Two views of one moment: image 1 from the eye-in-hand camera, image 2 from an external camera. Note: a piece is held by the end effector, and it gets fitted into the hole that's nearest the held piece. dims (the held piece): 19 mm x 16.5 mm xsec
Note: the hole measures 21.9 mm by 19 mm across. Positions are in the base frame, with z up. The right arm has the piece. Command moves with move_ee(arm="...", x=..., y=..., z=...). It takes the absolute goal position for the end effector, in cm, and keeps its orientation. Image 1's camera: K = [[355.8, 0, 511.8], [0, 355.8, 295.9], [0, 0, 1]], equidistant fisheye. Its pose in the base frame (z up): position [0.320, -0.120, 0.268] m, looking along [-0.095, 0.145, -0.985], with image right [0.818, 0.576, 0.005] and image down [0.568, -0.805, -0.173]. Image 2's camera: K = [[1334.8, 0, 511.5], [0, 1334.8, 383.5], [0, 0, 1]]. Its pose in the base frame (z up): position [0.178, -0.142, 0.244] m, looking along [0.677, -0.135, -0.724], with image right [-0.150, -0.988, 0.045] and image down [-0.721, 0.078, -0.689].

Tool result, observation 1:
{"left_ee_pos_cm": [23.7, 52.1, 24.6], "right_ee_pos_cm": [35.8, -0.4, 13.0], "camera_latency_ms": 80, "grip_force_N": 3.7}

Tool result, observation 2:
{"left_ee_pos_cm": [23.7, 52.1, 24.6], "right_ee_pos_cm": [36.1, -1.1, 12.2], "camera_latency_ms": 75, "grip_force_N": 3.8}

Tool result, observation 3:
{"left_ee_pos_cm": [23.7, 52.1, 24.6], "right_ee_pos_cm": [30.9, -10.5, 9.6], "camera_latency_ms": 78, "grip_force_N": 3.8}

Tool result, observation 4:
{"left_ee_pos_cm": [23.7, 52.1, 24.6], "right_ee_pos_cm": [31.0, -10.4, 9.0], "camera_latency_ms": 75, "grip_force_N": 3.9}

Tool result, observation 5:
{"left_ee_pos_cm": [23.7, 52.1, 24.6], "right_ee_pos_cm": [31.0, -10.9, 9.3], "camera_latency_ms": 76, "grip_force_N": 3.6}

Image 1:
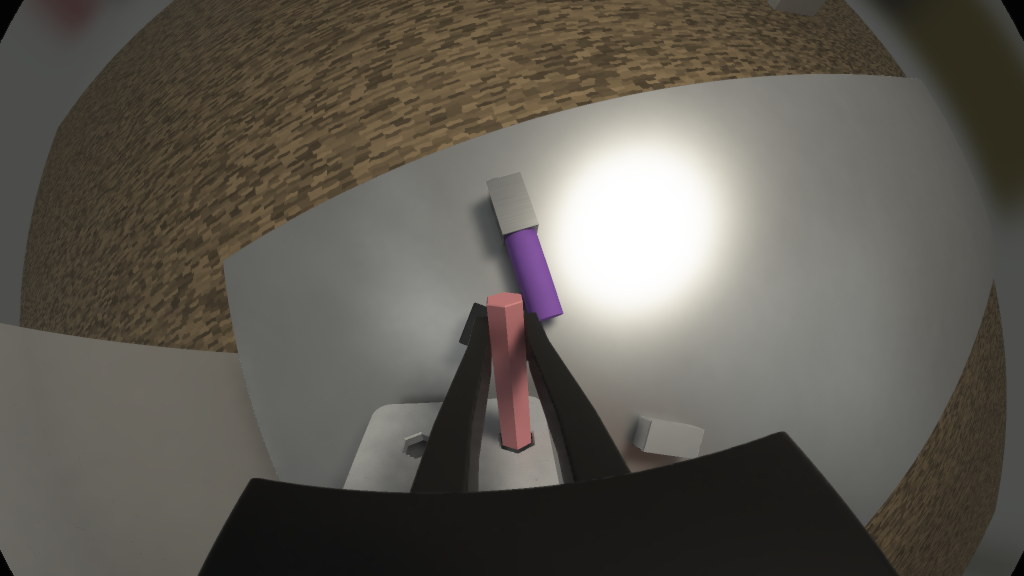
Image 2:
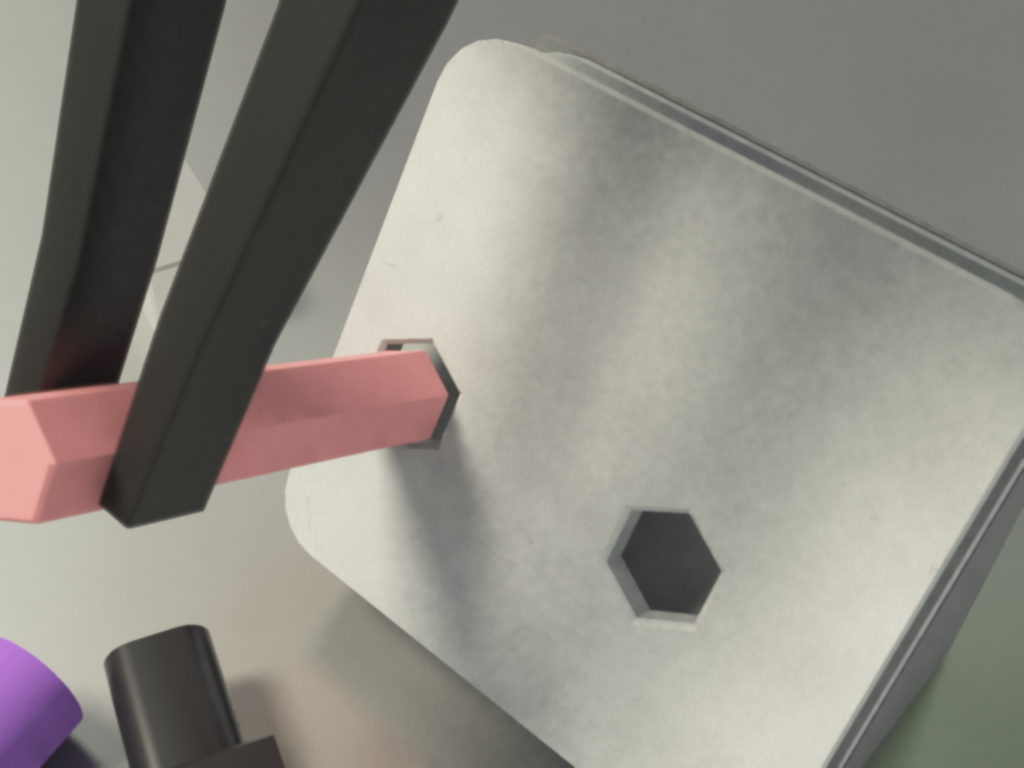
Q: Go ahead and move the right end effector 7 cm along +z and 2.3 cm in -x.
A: move_ee(arm="right", x=28.7, y=-10.9, z=16.3)
